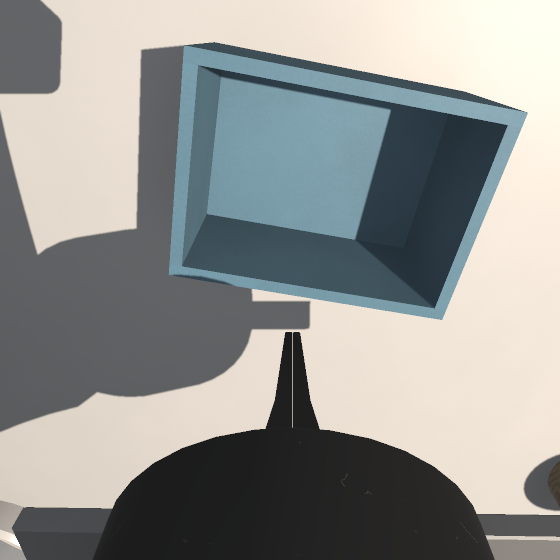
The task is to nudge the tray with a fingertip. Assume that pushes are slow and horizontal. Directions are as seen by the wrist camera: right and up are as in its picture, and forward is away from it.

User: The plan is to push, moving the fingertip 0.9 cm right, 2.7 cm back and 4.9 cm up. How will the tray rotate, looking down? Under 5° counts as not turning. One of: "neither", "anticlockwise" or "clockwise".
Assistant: neither

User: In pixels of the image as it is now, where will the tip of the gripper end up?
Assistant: (324, 205)

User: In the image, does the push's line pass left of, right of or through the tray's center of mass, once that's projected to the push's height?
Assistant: Through it

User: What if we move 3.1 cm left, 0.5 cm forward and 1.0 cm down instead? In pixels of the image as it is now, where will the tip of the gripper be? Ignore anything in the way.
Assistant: (213, 371)

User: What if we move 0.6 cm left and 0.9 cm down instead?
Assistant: (276, 369)

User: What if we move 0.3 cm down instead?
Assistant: (292, 354)

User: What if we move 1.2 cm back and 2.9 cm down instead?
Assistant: (293, 431)

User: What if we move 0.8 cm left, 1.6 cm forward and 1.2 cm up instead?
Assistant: (271, 312)

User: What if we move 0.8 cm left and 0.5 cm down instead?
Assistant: (272, 358)

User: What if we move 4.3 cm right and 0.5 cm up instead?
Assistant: (406, 333)

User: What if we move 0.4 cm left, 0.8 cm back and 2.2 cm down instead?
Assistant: (282, 409)
